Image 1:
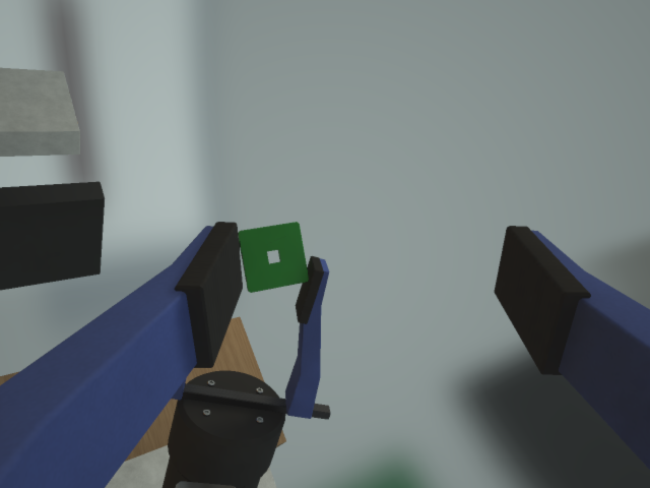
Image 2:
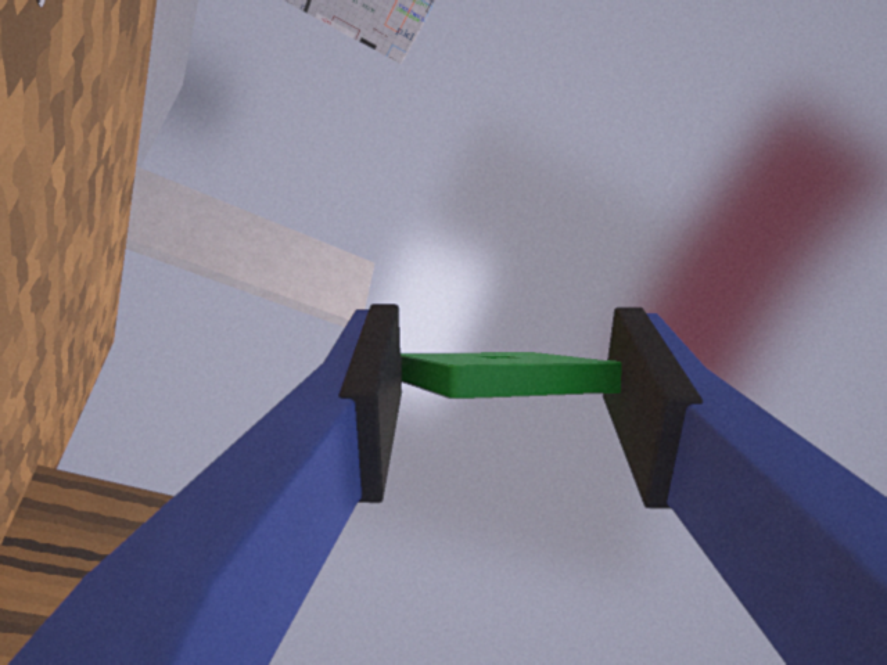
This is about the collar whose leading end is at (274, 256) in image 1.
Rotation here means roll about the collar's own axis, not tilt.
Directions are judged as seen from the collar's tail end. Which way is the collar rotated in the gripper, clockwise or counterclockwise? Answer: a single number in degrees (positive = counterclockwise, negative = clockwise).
-23
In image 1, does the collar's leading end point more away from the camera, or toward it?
Toward
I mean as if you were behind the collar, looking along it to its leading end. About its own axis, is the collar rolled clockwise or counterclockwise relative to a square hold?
Clockwise
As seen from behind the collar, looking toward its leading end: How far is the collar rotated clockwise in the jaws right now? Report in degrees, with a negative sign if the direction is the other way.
23
